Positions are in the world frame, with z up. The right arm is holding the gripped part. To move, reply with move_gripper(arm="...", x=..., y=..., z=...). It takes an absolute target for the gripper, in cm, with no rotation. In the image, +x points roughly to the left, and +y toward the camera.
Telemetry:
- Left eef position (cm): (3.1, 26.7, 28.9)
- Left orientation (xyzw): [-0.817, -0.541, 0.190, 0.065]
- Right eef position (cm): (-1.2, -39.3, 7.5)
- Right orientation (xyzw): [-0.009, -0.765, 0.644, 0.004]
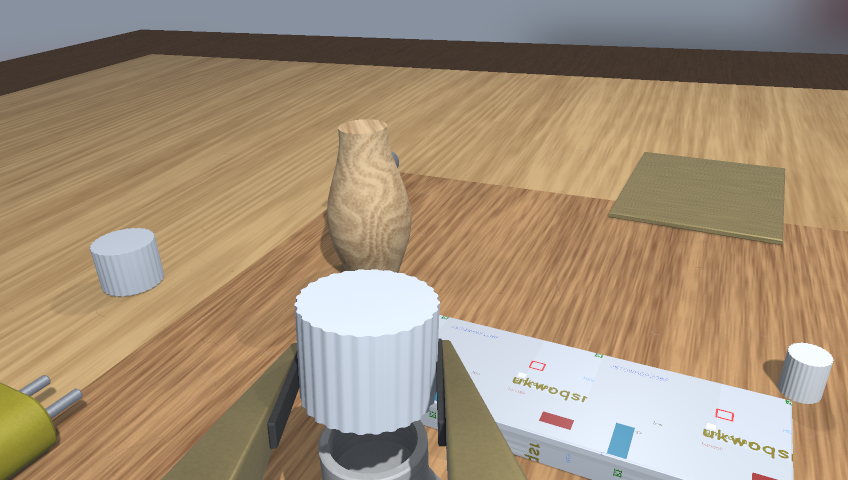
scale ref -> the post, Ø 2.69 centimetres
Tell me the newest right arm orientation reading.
[-0.009, -0.765, 0.644, 0.004]
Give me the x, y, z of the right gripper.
(-1.2, -39.3, 7.5)
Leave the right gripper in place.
move_gripper(arm="right", x=-1.2, y=-39.3, z=7.5)
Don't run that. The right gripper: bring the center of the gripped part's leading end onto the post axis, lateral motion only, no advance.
move_gripper(arm="right", x=-1.2, y=-39.4, z=7.5)
